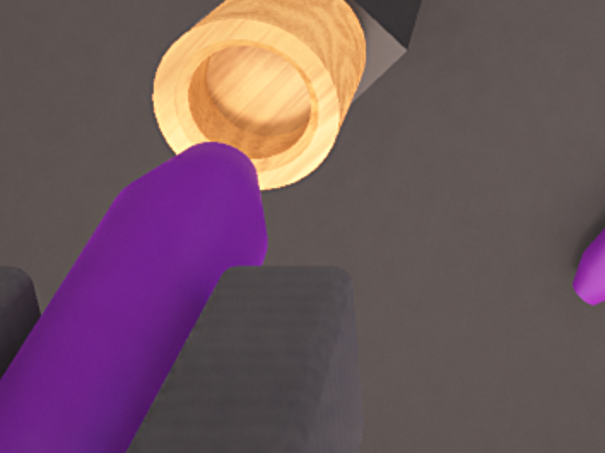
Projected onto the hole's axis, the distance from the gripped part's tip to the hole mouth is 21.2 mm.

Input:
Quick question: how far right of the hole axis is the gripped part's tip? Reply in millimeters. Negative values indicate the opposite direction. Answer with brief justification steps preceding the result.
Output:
Tip at [217, 174], hole at [246, 107]
Gap along the axis ≈ 21.2 mm
Pushed straight in, it lands at [268, 100]
Its miss has a component of 22.4 px right
Scale that way ≈ 7.12 px/mm
Offset = 22.4 / 7.12 = 3.1 mm
Final answer: 3.1
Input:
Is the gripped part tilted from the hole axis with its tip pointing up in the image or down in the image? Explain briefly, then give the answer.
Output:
Tip at [217, 174]
30 mm back along its center line: [102, 416]
If it were straight, that would be at [84, 367]
The difference has a component of 55.0 px down in the image
At about 10.5 px/mm, that's 55.0 / 10.5 = 5.2 mm
Its tail end leans asin(5.2 / 30) = 10° that way, so its tip points up in the image
Final answer: up
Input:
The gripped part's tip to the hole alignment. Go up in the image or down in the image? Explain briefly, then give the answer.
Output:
Tip at [217, 174], hole at [246, 107]
Gap along the axis ≈ 21.2 mm
Pushed straight in, it lands at [268, 100]
Its miss has a component of 7.2 px up in the image
Scale that way ≈ 6.61 px/mm
Offset = 7.2 / 6.61 = 1.1 mm
Final answer: down
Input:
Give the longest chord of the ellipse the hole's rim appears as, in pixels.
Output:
127 px
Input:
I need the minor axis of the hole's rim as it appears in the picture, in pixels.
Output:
110 px
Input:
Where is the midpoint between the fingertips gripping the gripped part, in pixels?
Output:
[143, 352]
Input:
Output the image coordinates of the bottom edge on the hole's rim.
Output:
[252, 163]
